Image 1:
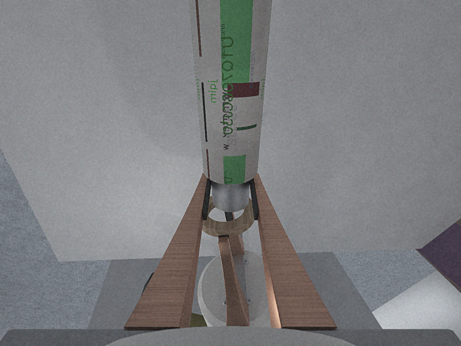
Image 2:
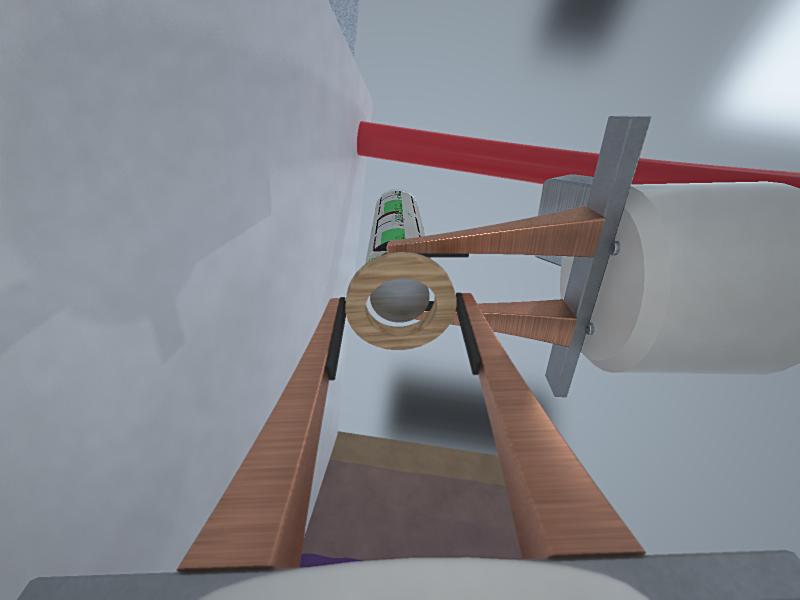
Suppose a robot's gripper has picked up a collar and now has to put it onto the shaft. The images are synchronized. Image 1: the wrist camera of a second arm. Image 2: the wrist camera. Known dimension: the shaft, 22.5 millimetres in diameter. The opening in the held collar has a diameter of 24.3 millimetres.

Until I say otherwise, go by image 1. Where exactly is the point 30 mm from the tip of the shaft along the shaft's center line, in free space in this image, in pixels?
x=230, y=233
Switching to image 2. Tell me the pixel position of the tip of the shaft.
x=399, y=297
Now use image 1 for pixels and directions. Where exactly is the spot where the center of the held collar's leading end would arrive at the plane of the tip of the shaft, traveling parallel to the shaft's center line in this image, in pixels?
x=225, y=199
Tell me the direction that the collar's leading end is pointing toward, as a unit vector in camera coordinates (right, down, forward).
[-0.09, -0.88, -0.47]
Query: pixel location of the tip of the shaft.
x=230, y=199
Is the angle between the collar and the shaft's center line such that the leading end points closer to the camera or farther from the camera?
Farther
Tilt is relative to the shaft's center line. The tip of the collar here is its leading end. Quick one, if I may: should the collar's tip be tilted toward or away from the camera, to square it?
Toward
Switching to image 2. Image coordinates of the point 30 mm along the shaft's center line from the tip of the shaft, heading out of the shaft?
x=401, y=347
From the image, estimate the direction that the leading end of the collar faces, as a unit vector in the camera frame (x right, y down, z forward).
[-0.08, -0.57, 0.82]
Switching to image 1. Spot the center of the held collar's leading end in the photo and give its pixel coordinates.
x=225, y=208
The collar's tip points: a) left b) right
a
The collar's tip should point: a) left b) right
b
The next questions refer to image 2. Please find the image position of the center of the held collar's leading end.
x=400, y=299
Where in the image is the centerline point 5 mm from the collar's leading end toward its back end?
x=401, y=308
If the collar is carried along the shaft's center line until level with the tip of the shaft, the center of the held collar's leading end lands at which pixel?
x=399, y=290
